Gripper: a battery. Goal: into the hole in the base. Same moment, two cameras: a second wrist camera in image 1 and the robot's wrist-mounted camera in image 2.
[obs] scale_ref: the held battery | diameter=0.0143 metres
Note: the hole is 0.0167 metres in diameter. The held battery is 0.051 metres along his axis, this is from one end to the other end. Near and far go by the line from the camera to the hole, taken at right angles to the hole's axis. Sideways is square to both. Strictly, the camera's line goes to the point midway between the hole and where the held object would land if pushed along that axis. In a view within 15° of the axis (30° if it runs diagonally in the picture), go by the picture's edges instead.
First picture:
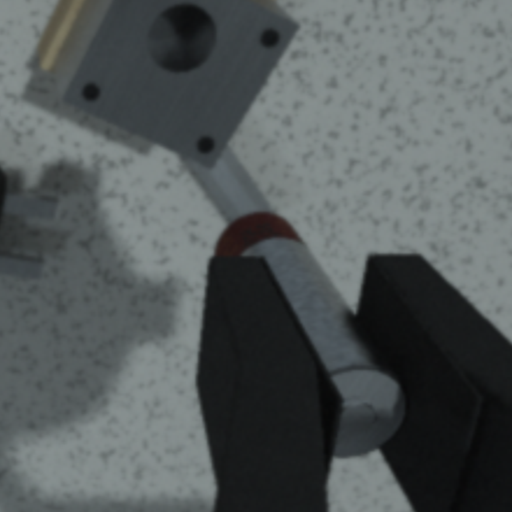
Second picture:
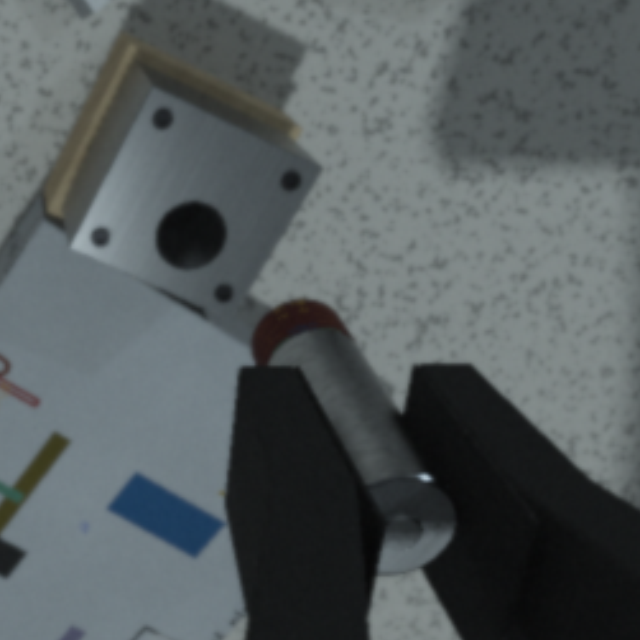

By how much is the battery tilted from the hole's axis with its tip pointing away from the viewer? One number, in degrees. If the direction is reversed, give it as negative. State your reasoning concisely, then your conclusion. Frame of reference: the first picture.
If it were straight, the battery would be seen about 30° from end-on
It's seen about 29° from end-on
Its rear end leans 30 - 29 = 1° toward the viewer, so its tip points away from the viewer
So: 1
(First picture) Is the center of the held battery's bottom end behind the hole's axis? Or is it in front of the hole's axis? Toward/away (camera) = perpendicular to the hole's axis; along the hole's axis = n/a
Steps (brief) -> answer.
The first picture: tip at (255, 249), hole at (182, 38)
The second picture: tip at (297, 340), hole at (190, 236)
Let g be the gap along the axis, d the offset away from the first picture's camera, and s the offset to the right in the first picture
s ≈ -7.6 mm
In the first picture it looks 36.4 mm out along the axis: 0.31 g + 0.95 d + 0.05 s = 36.4
In the second picture it looks 21.8 mm out along the axis: 0.34 g - 0.94 d + 0.06 s = 21.8
Solving: g = 90.7 mm, d = 9.1 mm
So: Behind
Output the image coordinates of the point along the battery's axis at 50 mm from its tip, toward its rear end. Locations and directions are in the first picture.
(353, 414)
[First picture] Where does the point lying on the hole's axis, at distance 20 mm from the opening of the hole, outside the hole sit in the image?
(197, 62)
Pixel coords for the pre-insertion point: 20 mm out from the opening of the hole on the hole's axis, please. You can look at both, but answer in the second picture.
(205, 264)
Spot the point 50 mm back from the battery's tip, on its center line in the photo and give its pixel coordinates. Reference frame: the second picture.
(397, 528)
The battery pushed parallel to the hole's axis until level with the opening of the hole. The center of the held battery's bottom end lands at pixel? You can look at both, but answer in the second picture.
(201, 185)
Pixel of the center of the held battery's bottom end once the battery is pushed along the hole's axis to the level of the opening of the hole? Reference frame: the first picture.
(171, 87)
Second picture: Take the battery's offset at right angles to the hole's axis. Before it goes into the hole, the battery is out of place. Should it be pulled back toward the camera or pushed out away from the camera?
Pushed out
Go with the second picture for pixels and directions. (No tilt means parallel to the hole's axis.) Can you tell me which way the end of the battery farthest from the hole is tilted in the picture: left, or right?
Left
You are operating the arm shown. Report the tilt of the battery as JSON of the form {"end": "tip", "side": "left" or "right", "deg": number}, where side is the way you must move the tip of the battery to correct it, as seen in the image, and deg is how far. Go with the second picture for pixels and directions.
{"end": "tip", "side": "left", "deg": 2}
